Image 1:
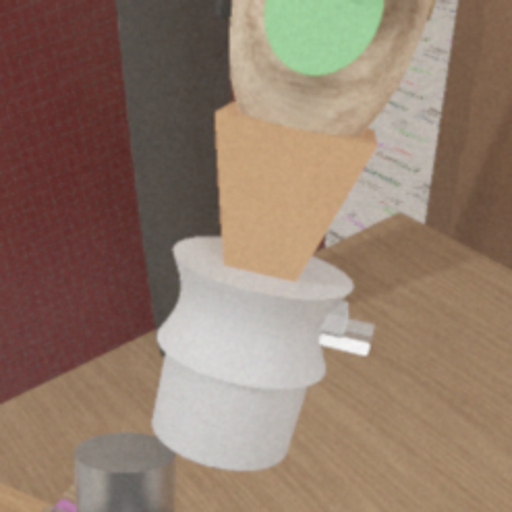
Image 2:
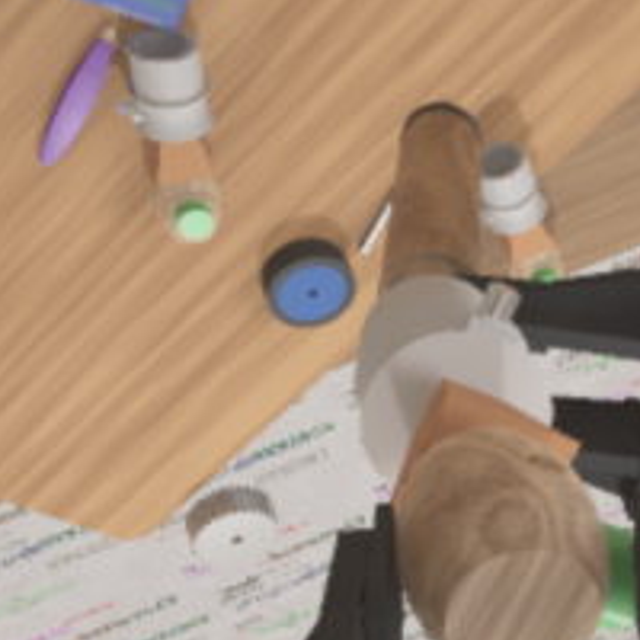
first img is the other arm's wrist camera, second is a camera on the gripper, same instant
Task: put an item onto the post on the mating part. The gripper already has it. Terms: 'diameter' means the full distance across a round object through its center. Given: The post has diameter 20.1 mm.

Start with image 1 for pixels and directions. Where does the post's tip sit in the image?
[125, 451]

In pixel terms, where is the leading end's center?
[219, 434]

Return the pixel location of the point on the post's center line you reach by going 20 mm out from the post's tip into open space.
[124, 351]

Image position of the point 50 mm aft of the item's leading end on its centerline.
[289, 161]

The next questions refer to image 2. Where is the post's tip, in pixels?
[421, 417]

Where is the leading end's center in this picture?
[431, 343]

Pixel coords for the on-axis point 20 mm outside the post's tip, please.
[416, 477]

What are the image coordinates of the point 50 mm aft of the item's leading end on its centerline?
[473, 468]

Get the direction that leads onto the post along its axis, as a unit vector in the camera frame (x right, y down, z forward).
[-0.05, -0.57, 0.82]

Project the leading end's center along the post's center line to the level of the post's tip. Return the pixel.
[432, 336]

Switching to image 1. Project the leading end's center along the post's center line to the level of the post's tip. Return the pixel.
[218, 447]

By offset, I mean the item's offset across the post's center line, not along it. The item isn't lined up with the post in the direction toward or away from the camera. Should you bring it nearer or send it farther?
Nearer

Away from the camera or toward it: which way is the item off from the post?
away

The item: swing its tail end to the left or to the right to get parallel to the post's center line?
Left

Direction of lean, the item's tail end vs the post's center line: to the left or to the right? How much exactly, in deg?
Right, 10°

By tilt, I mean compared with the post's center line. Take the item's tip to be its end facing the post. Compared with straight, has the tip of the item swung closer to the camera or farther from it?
farther

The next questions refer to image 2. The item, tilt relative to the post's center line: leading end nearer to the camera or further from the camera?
Further

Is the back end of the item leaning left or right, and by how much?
Right, 8°

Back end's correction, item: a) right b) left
b
